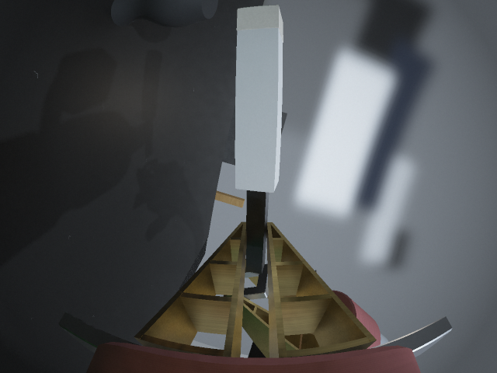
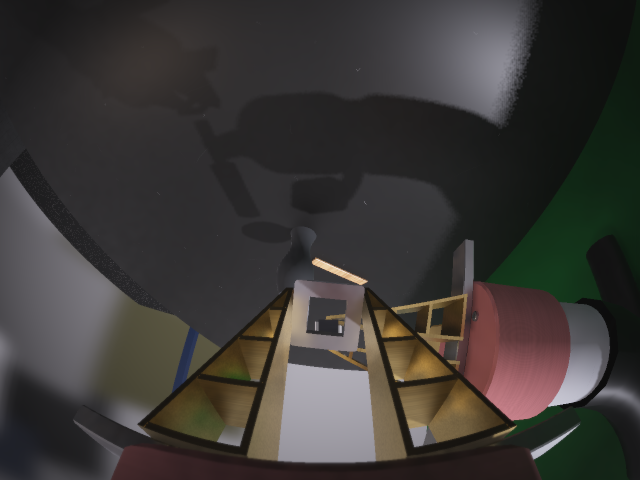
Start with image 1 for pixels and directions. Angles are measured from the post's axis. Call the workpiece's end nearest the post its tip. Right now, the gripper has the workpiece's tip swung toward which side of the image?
Left
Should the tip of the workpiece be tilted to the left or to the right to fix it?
The tip should be tilted to the right.
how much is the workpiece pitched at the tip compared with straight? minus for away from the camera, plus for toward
-4°
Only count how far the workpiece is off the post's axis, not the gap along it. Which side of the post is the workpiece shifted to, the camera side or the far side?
The far side, 1.8 mm.
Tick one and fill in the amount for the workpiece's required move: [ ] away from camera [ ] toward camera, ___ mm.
Toward camera, 1.8 mm
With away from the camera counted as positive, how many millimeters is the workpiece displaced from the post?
1.8 mm
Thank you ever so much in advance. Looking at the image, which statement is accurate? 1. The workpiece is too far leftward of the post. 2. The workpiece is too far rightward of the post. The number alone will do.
1
